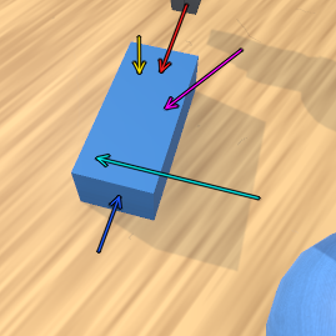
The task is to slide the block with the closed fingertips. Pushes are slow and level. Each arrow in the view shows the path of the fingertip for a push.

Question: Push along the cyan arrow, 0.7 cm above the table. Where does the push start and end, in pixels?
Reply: From (258, 198) to (97, 158)

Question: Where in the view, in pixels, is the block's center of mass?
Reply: (141, 125)

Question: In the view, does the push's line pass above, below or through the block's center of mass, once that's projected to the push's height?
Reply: Below it

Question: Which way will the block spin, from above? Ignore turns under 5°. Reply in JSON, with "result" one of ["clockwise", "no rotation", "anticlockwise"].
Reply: {"result": "clockwise"}
